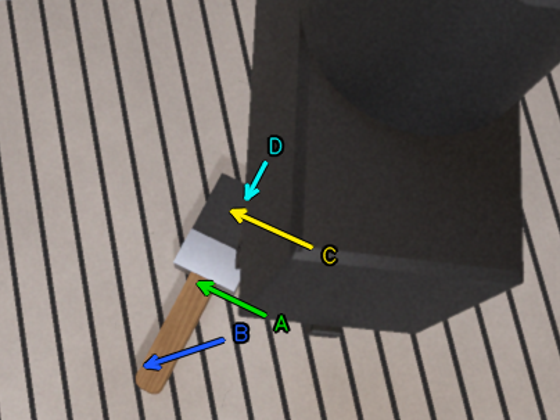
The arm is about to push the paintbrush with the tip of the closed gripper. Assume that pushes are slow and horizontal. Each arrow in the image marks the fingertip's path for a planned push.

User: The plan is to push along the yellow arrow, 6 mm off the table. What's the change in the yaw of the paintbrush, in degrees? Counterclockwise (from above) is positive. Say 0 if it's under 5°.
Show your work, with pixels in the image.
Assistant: The push goes from (311, 247) to (232, 211).
In the image, it goes mostly left.
The center of mass is at (208, 270).
The push's line passes above the center of mass.
Pushing left, above the center of mass, turns it counterclockwise.
Answer: 20
